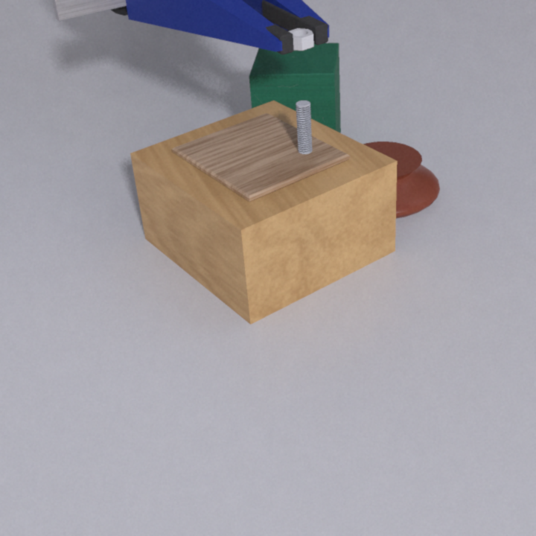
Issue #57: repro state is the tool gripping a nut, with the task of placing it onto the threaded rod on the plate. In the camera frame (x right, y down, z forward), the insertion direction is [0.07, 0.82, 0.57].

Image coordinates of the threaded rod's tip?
(303, 103)
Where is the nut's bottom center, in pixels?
(300, 46)
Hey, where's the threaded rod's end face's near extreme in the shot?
(303, 106)
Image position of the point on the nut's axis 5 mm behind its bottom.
(299, 33)
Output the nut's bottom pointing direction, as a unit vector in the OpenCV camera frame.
[0.07, 0.82, 0.57]
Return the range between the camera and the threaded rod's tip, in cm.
35.1 cm
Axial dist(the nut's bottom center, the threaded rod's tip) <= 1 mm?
No
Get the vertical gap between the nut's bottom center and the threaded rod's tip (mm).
23.6
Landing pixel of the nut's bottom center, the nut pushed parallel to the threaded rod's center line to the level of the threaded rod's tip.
(303, 103)
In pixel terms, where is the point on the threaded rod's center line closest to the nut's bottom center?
(300, 46)
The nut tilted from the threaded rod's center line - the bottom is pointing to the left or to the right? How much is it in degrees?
0 degrees
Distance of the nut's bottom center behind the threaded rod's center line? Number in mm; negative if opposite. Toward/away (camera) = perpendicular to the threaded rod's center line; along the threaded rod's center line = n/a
0.0
